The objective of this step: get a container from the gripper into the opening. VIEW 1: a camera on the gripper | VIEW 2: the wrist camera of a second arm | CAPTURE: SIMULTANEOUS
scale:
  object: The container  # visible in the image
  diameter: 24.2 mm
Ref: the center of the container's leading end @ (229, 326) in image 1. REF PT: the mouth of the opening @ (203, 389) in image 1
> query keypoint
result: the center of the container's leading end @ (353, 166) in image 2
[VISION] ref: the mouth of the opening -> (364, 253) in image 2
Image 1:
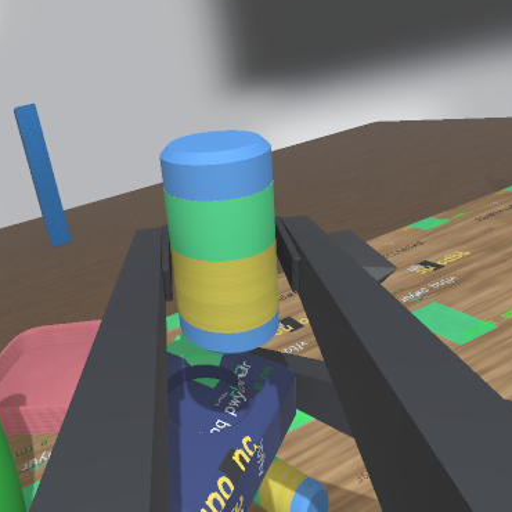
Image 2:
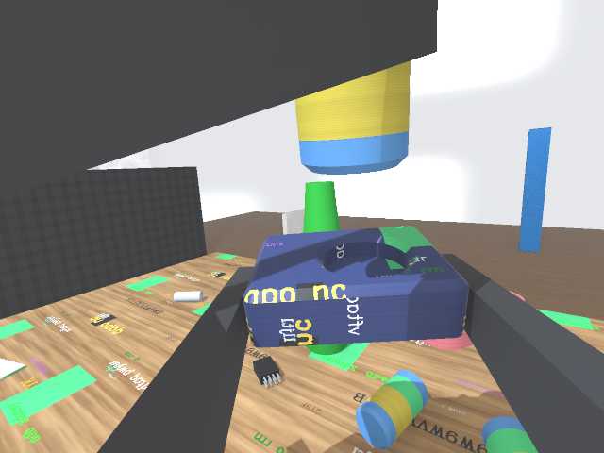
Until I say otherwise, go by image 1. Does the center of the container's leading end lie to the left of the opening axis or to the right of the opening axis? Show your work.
Leading end at (229, 326), opening at (203, 389)
Gap along the axis ≈ 28.4 mm
Pushed straight in, it lands at (235, 417)
Its miss has a component of 29.1 px to the right
Scale that way ≈ 3.6 px/mm
Offset = 29.1 / 3.6 = 8.1 mm
Answer: Right

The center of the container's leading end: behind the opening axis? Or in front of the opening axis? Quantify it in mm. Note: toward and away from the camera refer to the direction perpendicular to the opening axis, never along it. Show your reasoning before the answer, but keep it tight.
Image 1: leading end at (229, 326), opening at (203, 389)
Image 2: leading end at (353, 166), opening at (364, 253)
Let g be the gap along the axis, d the offset away from image 1's camera, and s the offset to the right in image 1
s ≈ 8.1 mm
In image 1 it looks 13.8 mm out along the axis: 0.73 g + 0.68 d - 0.03 s = 13.8
In image 2 it looks -2.3 mm across the axis (right is positive): 0.75 d + 0.66 s = -2.3
Solving: g = 28.7 mm, d = -10.2 mm
Answer: In front, 10.2 mm

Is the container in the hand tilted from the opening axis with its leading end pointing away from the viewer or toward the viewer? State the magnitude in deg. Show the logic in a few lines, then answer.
If it were straight, the container would be seen about 54° from end-on
It's seen about 54° from end-on
Its tail end leans 54 - 54 = 0°
Answer: 0°
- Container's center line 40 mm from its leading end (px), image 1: (216, 173)
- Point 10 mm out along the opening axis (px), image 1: (201, 361)
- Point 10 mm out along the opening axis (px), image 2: (363, 221)
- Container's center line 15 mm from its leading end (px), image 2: (350, 96)
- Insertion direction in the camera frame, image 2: [0.08, 0.94, 0.34]
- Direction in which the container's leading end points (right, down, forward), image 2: [0.09, 0.94, 0.33]
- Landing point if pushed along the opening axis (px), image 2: (355, 273)
